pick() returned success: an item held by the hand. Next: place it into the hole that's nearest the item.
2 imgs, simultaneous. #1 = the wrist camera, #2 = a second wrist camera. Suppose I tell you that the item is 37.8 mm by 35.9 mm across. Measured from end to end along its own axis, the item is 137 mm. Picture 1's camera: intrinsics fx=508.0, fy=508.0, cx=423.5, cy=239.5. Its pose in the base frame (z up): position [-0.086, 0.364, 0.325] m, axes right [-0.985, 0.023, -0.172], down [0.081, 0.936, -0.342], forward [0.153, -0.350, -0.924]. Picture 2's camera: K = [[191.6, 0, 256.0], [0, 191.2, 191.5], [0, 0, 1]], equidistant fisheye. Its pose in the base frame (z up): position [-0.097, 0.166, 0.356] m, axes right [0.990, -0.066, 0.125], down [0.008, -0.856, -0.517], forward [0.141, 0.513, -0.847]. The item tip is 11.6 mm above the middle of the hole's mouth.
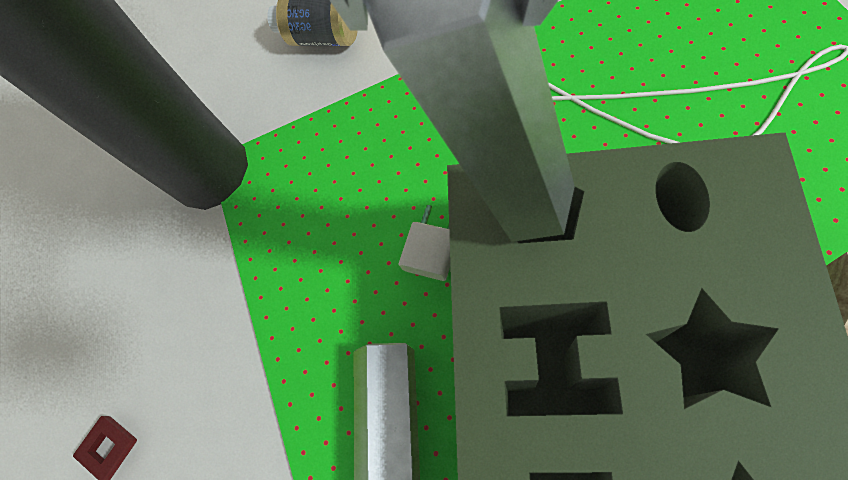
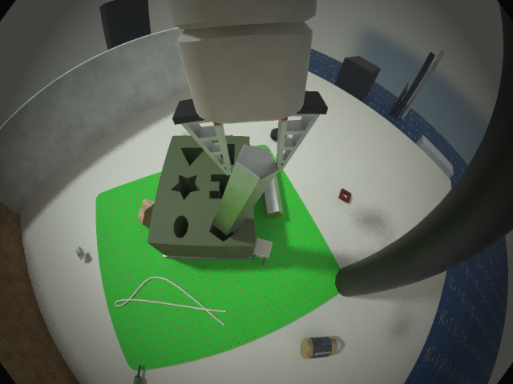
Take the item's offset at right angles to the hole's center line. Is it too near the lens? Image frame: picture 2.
No
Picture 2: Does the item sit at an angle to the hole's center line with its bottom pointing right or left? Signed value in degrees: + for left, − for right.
11
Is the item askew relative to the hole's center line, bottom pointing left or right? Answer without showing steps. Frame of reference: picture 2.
Left
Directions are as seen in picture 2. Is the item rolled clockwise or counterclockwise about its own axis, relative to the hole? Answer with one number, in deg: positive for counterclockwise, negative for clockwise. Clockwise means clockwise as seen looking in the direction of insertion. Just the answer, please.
0
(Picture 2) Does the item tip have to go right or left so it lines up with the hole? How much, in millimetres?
Left, 5 mm
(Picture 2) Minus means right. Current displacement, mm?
-5 mm
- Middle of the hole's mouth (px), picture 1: [542, 207]
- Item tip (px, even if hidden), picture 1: [534, 206]
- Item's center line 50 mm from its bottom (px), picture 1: [511, 156]
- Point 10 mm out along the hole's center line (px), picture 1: [543, 198]
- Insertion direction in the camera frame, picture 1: [0.17, 0.34, 0.92]
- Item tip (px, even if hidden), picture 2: [226, 221]
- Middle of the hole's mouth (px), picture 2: [223, 227]
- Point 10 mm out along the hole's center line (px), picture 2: [223, 225]
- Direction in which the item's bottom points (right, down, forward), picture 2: [-0.32, 0.50, 0.80]
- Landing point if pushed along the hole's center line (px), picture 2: [226, 224]
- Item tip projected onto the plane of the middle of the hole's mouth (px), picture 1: [533, 216]
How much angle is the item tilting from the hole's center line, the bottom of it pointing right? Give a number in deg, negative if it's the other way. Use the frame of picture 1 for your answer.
11
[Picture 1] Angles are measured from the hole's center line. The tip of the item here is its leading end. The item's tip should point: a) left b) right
a
